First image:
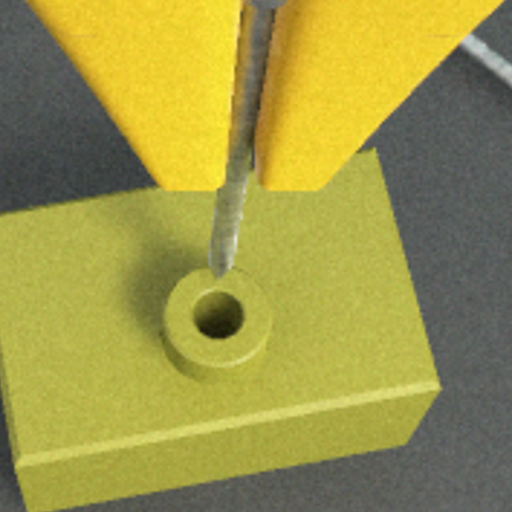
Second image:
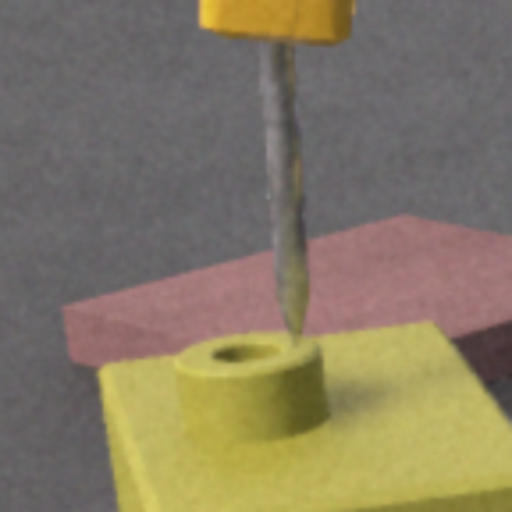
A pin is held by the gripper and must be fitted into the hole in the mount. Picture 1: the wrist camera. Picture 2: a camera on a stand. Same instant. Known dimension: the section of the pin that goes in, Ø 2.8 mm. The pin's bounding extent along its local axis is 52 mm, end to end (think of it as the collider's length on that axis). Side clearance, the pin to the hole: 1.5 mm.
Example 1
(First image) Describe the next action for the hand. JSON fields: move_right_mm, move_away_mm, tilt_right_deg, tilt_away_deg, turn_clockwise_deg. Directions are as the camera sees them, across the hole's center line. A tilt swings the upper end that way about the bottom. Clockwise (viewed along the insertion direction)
{"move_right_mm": 0.6, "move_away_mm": -4.1, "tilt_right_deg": 0, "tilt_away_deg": -4, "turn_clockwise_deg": 0}
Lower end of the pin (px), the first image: (217, 279)
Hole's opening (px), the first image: (218, 313)
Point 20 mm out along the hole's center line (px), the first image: (229, 235)
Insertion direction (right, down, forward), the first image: [0.00, 0.29, 0.96]
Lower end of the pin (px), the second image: (296, 345)
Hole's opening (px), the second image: (247, 351)
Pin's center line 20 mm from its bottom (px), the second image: (280, 108)
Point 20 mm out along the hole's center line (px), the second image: (215, 114)
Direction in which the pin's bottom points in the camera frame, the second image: [-0.01, 0.90, 0.43]
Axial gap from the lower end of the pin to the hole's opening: 0.2 mm
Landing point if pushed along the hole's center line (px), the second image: (296, 347)
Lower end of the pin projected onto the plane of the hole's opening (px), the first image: (217, 279)
